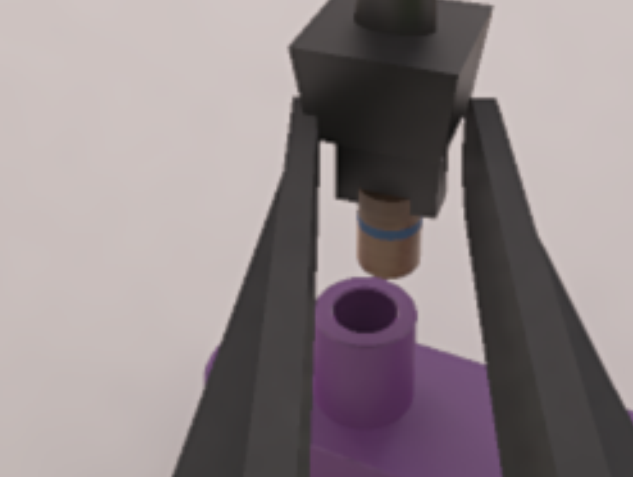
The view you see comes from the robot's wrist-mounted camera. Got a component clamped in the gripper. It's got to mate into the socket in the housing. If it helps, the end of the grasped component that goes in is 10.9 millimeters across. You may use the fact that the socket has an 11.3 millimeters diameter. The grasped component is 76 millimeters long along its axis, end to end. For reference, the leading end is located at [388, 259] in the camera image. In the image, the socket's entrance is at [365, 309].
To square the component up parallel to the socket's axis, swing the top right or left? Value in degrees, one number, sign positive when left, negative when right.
0
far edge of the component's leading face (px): [388, 240]
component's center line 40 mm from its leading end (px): [394, 49]
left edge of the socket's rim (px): [332, 308]
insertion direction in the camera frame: [0.00, 0.89, 0.45]
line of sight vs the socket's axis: 48 deg
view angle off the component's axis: 51 deg
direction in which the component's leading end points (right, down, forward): [0.00, 0.89, 0.45]
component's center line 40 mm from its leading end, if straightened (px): [394, 49]
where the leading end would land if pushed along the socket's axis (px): [387, 309]
